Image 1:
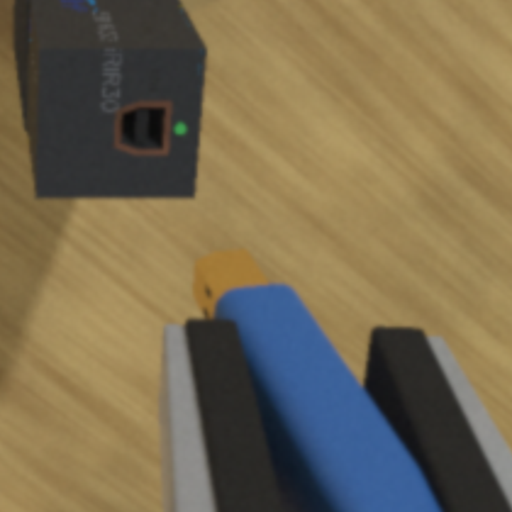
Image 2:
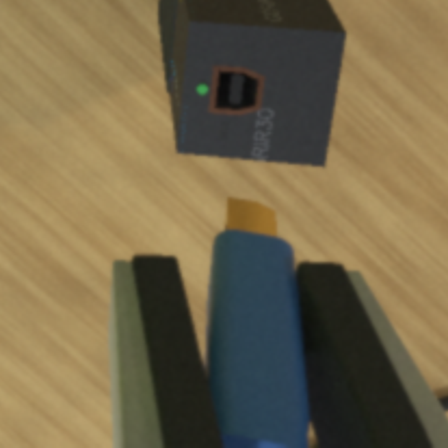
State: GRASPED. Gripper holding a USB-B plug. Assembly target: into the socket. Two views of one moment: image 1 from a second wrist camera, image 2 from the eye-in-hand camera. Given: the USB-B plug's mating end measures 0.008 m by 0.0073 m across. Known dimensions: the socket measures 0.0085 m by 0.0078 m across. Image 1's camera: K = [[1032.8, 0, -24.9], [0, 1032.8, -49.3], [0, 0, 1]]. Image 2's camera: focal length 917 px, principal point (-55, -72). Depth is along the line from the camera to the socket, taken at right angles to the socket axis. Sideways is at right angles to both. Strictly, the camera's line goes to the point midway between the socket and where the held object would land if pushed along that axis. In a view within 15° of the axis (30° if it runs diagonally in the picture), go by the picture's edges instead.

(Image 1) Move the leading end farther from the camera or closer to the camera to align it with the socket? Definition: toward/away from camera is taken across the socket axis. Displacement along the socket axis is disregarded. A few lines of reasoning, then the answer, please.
Image 1: leading end at (218, 274), socket at (142, 128)
Image 2: leading end at (249, 221), socket at (236, 91)
Let g be the gap along the axis, d the offset away from image 1's camera, and s the offset to the right in image 1
s ≈ 3.1 mm
In image 1 it looks 22.1 mm out along the axis: 0.5 g + 0.87 d - 0.01 s = 22.1
In image 2 it looks 19.7 mm out along the axis: 0.49 g - 0.87 d + 0.04 s = 19.7
Solving: g = 42.1 mm, d = 1.2 mm
=> Closer

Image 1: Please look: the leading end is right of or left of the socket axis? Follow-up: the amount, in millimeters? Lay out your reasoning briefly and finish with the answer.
Leading end at (218, 274), socket at (142, 128)
Gap along the axis ≈ 42.2 mm
Pushed straight in, it lands at (161, 128)
Its miss has a component of 17.7 px right
Scale that way ≈ 5.64 px/mm
Offset = 17.7 / 5.64 = 3.1 mm
=> 3.1 mm right

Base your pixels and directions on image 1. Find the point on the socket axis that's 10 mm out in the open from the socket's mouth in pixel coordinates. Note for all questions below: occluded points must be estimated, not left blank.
(152, 156)

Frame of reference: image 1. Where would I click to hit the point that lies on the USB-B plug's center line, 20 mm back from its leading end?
(277, 373)

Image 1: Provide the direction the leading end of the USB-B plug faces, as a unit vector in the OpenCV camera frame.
[-0.14, -0.31, 0.94]

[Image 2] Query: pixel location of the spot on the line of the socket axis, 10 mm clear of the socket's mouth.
(243, 117)

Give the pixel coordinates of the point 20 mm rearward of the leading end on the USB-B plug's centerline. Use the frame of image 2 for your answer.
(250, 310)

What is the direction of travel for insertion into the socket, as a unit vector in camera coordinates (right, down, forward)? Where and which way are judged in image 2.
[0.17, -0.32, 0.93]

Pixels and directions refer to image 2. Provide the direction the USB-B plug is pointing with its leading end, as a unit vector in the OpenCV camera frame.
[0.29, -0.32, 0.90]

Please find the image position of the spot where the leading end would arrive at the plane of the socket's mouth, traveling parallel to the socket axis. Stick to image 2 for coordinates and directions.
(219, 89)

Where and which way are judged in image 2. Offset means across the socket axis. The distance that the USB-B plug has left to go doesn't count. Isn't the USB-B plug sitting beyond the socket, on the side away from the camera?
No

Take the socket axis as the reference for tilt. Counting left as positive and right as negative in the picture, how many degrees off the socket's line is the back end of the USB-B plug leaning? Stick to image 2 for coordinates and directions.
7°

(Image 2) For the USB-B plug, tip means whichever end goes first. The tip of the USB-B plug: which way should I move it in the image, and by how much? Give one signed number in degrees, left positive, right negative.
7°
